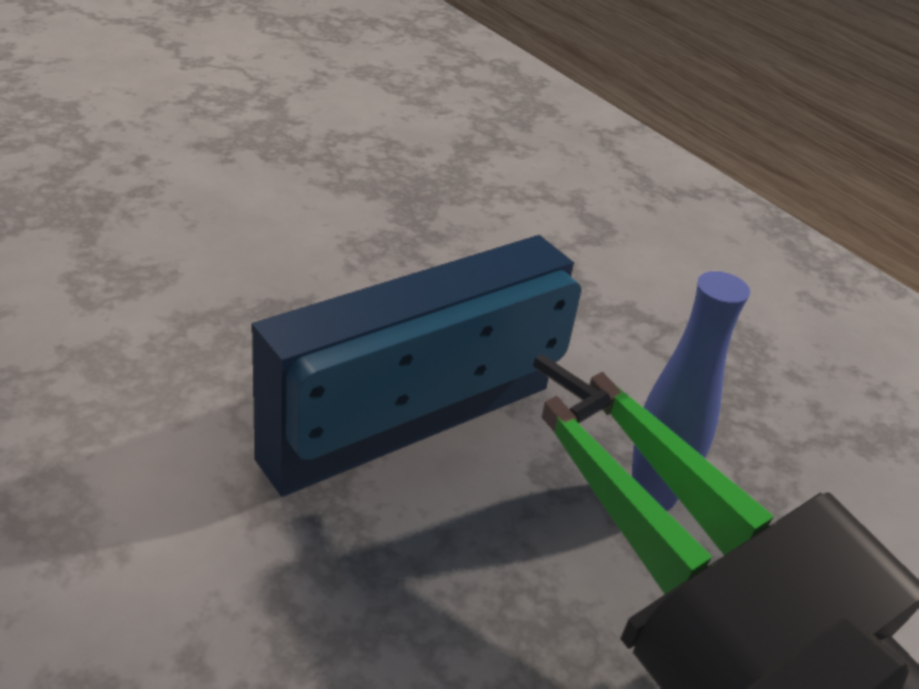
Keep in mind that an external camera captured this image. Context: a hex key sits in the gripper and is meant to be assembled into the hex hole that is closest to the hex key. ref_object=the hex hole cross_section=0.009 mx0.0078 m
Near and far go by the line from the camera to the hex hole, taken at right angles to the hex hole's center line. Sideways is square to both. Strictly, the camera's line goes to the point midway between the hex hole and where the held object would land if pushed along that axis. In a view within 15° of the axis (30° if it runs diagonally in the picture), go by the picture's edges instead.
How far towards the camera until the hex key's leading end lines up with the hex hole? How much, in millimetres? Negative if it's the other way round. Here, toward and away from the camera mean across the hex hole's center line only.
0.6
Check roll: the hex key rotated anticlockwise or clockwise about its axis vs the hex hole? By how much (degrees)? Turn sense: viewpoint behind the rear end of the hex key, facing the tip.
Unclear from this view: somewhere between 4.0 degrees anticlockwise and 39.0 degrees anticlockwise. I'd look again from closer, or from another side.
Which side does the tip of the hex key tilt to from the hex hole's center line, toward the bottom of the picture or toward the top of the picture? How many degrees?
6.8 degrees down
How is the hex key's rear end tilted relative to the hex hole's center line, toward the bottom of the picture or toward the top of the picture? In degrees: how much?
6.8 degrees up
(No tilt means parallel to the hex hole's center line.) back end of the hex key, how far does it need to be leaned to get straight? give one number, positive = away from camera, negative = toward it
+7.8°
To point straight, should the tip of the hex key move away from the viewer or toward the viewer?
toward
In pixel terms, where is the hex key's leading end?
(538, 361)
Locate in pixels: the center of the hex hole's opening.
(486, 332)
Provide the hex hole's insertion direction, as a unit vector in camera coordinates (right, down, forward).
[-0.57, -0.56, 0.60]
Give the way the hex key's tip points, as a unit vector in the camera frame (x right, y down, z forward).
[-0.58, -0.41, 0.70]
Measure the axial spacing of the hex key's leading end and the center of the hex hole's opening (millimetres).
35.3
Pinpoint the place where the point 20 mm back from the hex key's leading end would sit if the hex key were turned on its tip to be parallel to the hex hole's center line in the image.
(564, 384)
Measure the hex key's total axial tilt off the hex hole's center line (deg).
10.3
